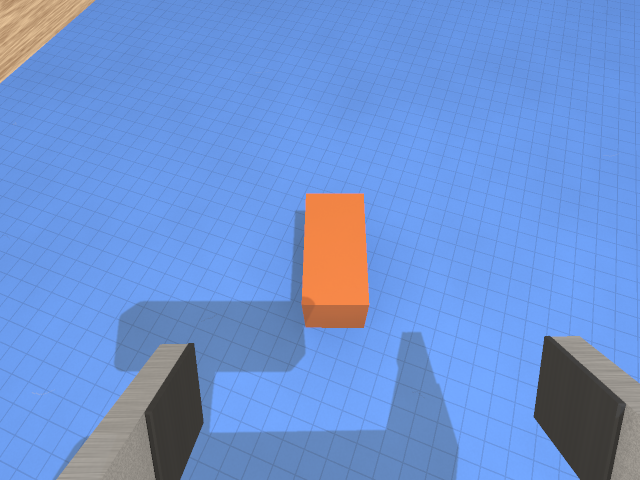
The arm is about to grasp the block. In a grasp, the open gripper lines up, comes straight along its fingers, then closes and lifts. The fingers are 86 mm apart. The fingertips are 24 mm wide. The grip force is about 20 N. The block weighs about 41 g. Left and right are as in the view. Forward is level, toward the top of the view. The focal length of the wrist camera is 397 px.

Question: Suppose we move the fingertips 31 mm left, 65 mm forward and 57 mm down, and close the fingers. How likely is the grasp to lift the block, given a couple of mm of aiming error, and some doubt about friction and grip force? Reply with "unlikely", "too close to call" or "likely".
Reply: likely

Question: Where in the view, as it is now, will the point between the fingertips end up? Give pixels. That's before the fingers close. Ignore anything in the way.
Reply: (282, 257)

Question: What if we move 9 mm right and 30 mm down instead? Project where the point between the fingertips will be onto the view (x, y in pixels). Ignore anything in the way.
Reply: (389, 398)

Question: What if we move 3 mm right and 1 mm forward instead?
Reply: (380, 375)
